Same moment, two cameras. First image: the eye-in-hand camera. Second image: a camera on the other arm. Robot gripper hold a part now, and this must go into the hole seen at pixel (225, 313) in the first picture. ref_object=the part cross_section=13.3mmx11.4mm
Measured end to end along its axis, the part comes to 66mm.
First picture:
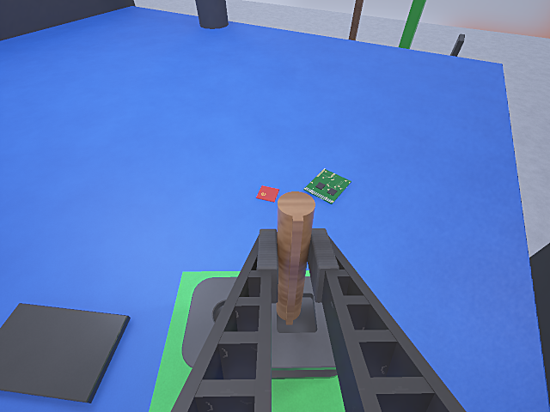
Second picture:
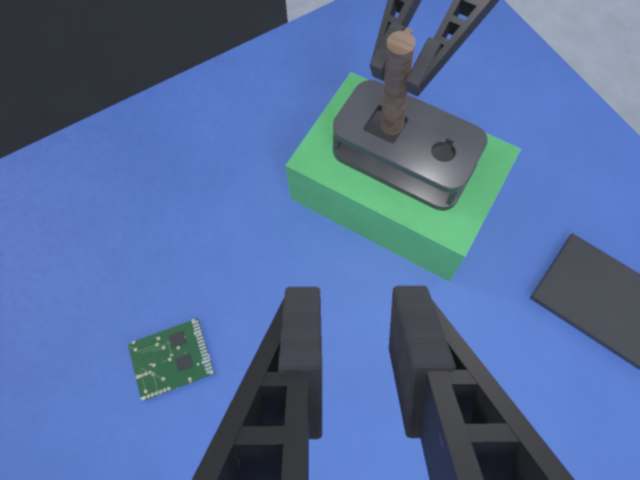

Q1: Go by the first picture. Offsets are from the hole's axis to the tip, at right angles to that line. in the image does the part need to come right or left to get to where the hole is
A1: left
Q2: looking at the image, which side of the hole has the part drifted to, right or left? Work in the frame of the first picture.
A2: right
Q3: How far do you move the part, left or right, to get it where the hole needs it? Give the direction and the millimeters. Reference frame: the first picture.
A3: 29 mm left
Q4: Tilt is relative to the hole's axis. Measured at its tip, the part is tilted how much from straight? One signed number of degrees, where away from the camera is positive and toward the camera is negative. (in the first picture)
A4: -6°
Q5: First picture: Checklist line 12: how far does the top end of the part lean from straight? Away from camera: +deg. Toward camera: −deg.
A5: 6°
